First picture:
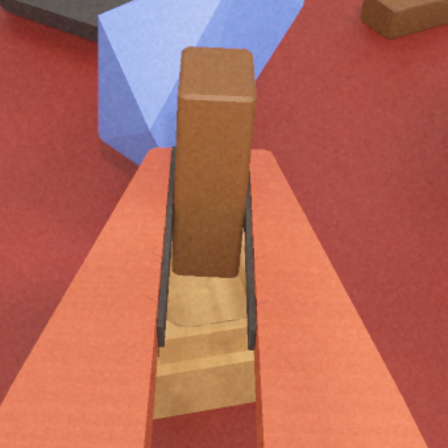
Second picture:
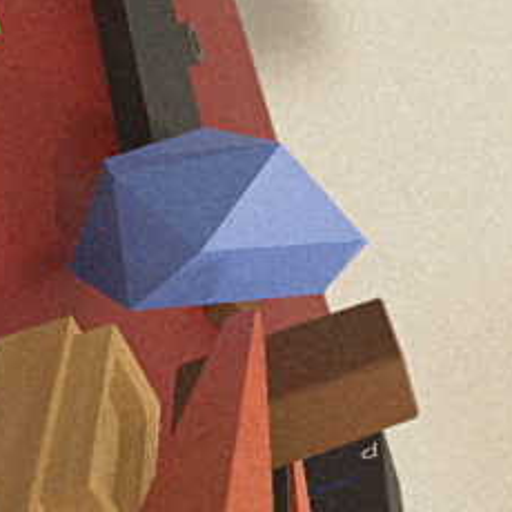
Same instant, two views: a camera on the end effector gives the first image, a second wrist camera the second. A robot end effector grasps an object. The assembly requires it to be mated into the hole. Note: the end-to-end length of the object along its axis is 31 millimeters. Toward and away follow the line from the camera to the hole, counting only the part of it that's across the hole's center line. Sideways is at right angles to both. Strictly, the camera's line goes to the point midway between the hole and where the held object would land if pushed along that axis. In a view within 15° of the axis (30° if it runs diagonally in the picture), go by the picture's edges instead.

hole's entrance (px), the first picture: [203, 273]
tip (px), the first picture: [205, 246]
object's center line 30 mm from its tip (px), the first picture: [216, 78]
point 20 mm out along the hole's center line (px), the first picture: [204, 181]
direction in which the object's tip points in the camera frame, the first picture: [-0.02, 0.82, 0.56]
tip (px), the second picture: [183, 428]
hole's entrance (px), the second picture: [131, 437]
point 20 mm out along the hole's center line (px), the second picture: [270, 391]
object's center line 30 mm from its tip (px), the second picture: [391, 355]
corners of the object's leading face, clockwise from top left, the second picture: [176, 367], [194, 419], [191, 498], [170, 439]
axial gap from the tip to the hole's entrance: 7.5 mm
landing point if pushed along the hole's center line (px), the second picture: [130, 446]
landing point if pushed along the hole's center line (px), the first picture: [205, 279]
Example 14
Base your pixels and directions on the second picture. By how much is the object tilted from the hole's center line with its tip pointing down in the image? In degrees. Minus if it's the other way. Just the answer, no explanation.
1.0
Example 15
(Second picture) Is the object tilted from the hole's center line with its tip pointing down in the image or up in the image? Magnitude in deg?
down, 1.0 degrees
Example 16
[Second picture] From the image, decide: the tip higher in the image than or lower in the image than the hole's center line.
lower
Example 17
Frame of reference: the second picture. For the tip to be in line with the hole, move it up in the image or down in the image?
up
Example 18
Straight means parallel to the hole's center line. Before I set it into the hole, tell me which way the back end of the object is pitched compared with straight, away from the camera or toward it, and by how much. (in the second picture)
Away from the camera by 4.6°
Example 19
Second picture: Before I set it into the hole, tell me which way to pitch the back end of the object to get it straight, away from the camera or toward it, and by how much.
Toward the camera by 4.6°
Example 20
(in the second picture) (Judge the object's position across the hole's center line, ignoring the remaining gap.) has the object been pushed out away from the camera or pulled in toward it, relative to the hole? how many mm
pulled in toward the camera, 0.7 mm
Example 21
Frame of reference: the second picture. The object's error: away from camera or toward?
Toward the camera.
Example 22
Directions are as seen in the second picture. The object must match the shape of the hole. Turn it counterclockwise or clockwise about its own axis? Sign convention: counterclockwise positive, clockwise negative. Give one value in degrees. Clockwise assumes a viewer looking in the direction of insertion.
13.5
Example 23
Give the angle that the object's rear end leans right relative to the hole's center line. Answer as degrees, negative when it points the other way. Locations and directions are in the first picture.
2.1
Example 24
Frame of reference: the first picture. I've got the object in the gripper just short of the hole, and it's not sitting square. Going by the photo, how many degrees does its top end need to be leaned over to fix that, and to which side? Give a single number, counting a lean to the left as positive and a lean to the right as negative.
2.1°
